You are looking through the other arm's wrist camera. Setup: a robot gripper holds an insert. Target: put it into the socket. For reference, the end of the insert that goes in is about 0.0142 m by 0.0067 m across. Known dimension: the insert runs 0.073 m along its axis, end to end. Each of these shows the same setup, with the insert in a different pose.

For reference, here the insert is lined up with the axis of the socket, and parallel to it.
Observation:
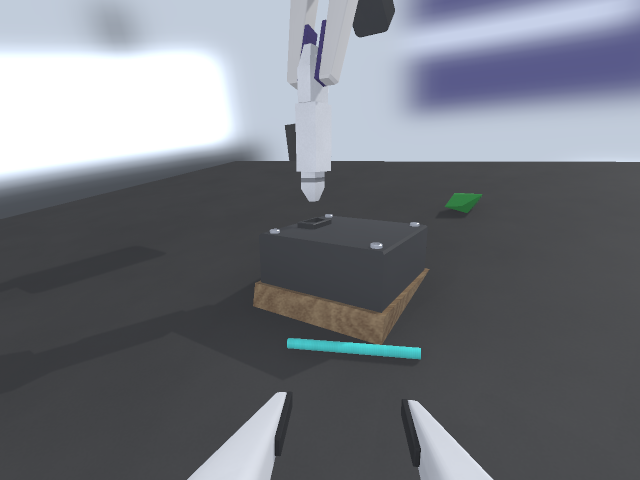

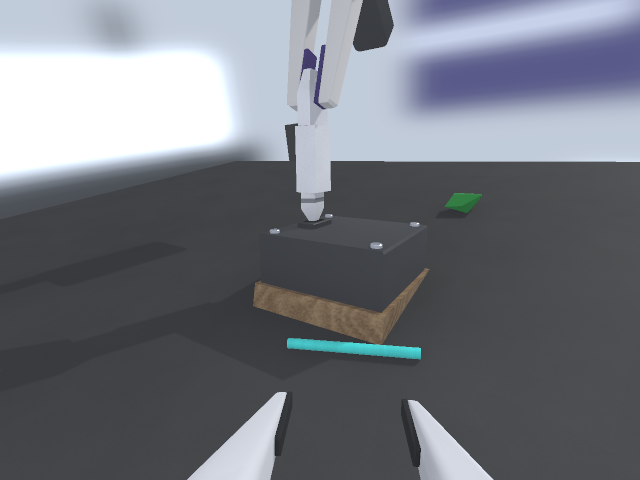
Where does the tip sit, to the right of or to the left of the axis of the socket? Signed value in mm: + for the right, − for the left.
0
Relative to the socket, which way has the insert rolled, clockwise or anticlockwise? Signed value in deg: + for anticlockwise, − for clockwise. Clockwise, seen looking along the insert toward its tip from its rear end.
0.0
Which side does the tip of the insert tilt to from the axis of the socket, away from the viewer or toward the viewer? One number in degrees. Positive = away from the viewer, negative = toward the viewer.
-0.2
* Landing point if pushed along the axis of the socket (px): (314,220)
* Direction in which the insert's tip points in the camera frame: [0.01, 0.97, 0.24]

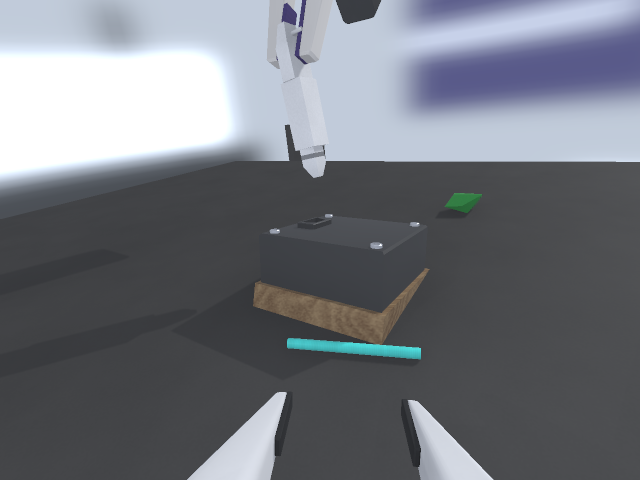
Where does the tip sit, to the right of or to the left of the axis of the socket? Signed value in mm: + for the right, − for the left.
2
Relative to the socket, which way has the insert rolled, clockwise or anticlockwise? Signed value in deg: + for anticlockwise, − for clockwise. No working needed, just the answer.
0.0
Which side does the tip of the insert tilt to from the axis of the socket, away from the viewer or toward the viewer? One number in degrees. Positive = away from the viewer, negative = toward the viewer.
-0.9
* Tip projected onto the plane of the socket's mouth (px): (319,219)
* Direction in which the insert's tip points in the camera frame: [0.21, 0.95, 0.22]

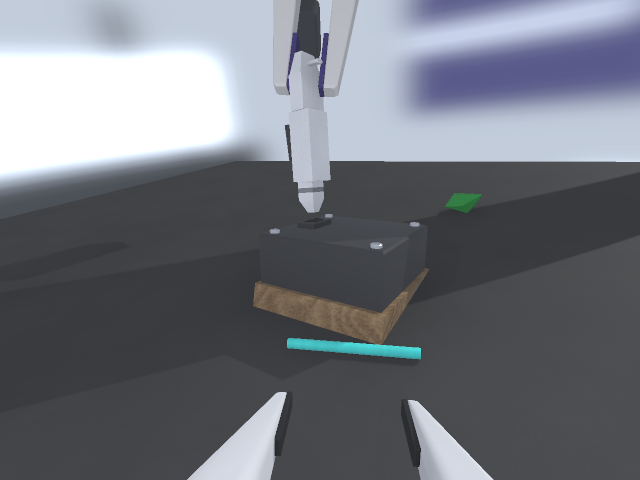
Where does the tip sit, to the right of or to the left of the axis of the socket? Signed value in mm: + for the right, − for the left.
0
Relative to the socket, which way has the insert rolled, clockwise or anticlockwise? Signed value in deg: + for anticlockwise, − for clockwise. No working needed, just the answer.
-4.2
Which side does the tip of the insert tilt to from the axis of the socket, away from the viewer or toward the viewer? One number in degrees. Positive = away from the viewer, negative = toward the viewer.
-4.5
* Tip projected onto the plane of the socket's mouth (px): (314,224)
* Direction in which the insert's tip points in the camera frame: [0.06, 0.98, 0.17]

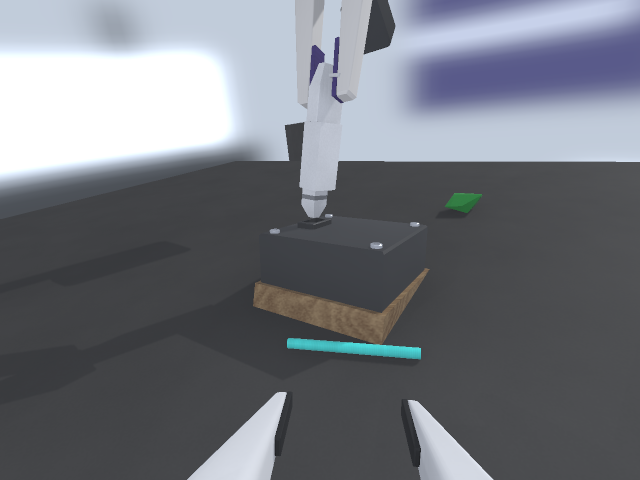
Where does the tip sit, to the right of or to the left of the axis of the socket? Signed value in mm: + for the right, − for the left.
0
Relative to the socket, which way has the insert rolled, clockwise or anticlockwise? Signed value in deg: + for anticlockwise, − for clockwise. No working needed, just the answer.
-14.0
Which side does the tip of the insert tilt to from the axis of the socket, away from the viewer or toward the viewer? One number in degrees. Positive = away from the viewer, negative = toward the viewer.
4.2
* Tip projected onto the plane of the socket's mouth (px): (314,220)
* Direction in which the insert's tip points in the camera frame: [-0.10, 0.95, 0.31]

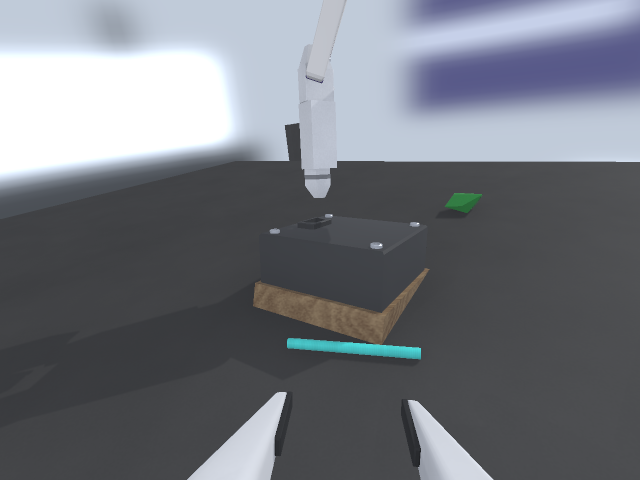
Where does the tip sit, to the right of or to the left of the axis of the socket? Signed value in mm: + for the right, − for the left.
3
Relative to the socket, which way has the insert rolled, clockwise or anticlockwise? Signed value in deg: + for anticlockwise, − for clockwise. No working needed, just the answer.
-24.2
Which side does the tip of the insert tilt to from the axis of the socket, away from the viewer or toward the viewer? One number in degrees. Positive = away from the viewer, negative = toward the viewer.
-1.2
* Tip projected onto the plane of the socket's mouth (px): (320,219)
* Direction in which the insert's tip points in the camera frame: [0.04, 0.97, 0.22]

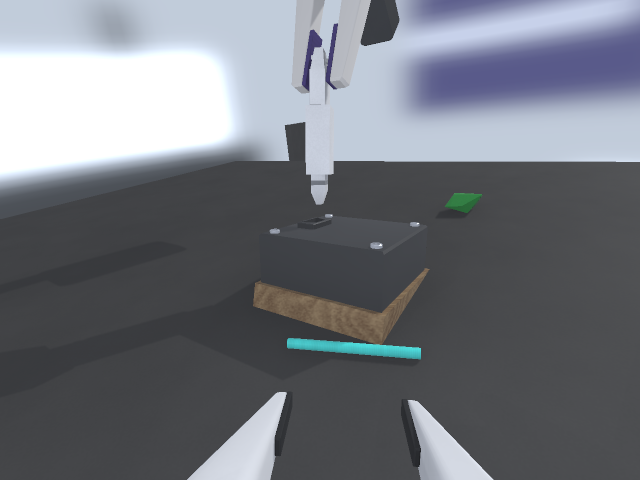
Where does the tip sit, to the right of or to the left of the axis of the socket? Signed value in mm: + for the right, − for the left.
3
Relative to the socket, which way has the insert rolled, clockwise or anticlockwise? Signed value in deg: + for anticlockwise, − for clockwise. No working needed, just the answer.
22.2
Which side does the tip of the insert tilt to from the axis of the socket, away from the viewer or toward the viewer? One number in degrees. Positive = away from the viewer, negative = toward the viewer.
-1.7
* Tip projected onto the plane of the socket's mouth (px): (320,220)
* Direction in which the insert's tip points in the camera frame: [0.00, 0.98, 0.21]

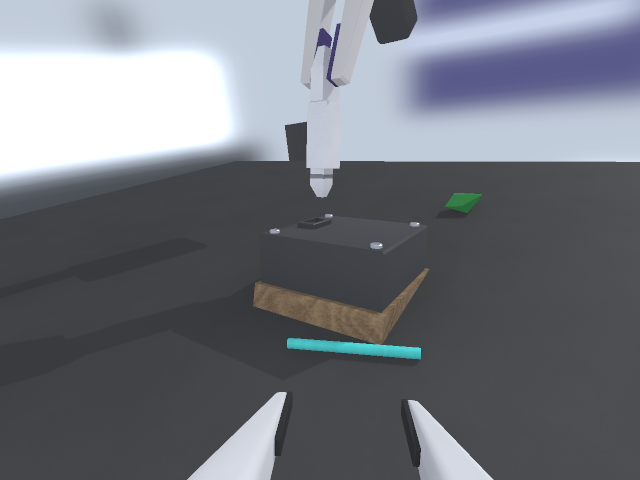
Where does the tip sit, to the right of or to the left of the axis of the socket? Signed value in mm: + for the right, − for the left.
4
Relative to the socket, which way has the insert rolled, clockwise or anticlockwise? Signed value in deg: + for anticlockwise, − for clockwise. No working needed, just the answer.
-1.0
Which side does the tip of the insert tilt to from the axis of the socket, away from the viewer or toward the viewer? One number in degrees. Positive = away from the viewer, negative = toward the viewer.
-1.5
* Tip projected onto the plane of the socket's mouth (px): (322,218)
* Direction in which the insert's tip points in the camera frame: [-0.03, 0.98, 0.22]
